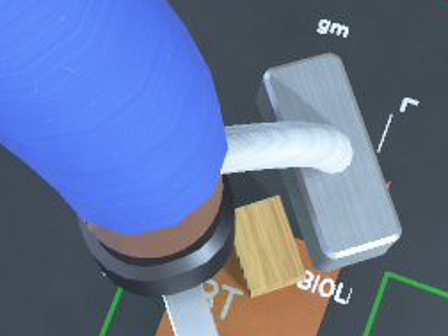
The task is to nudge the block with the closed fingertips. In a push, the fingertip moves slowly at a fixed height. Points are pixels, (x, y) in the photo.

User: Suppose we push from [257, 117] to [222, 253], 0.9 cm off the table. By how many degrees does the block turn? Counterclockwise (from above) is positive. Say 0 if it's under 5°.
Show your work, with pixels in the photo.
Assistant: In the photo, it goes mostly down.
The center of mass is at [264, 246].
The push's line passes left of the center of mass.
Pushing down, left of the center of mass, turns it counterclockwise.
Answer: 44
